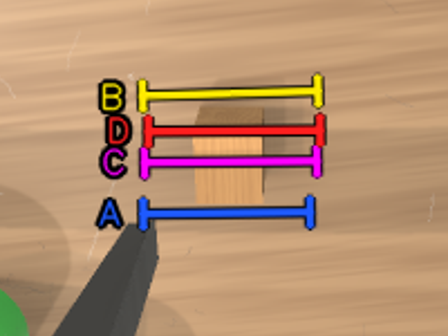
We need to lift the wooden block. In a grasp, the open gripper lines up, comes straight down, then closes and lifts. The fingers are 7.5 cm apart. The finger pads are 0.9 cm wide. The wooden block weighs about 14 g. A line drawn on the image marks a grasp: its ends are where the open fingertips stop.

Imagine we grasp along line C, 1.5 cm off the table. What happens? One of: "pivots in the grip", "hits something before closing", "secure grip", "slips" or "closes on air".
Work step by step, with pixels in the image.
Open fingertips: (144, 162) and (316, 161)
Way in: clear.
The fingers overlap it by 0.7 cm from their tips.
Width at the pads: 2.8 cm
Once gripped, the pads press on it head-on.
Weight: about 14 g
Center of mass: (230, 154), 0.1 cm horizontally from the middle of where it's gripped
The pads can hold that.
Answer: secure grip
